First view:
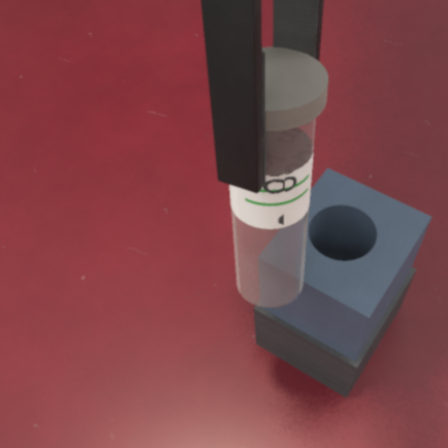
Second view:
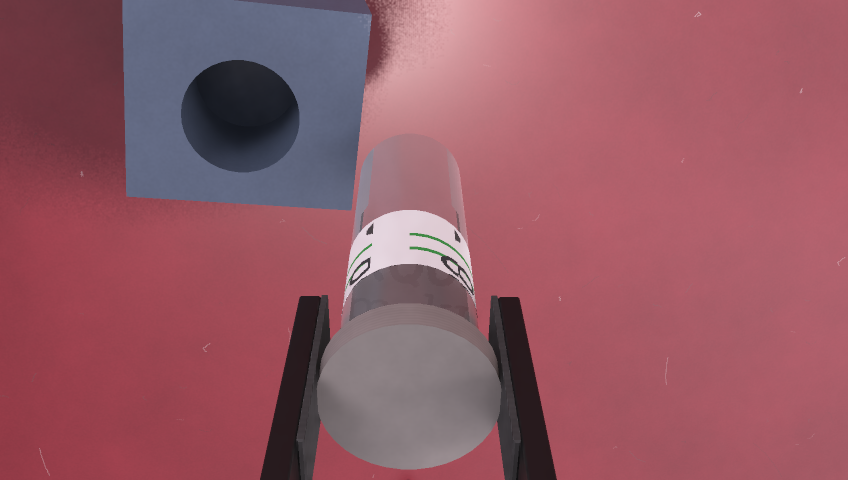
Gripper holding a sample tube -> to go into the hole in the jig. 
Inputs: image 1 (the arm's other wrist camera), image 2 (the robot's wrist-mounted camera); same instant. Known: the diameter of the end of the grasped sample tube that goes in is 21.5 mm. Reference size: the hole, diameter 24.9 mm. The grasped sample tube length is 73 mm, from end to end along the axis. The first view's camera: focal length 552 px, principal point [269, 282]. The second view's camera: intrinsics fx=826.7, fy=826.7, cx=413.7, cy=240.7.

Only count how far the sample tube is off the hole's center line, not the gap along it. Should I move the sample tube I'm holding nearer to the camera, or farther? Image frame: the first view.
I should move it farther.

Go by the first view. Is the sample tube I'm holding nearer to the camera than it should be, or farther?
It's nearer than it should be.

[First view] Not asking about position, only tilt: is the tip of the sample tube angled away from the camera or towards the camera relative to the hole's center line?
towards

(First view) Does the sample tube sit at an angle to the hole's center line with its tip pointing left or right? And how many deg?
right, 1°
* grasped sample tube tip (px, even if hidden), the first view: [270, 282]
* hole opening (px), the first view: [342, 232]
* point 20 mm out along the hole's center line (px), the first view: [349, 196]
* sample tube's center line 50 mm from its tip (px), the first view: [270, 160]
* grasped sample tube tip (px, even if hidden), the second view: [410, 178]
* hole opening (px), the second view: [241, 117]
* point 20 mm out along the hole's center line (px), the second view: [235, 149]
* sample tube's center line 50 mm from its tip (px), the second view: [409, 307]
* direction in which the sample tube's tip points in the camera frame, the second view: [0.00, -0.49, 0.87]
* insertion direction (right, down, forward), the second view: [-0.14, -0.43, 0.89]
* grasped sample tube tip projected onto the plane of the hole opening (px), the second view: [404, 163]
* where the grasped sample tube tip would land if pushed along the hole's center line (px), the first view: [270, 296]
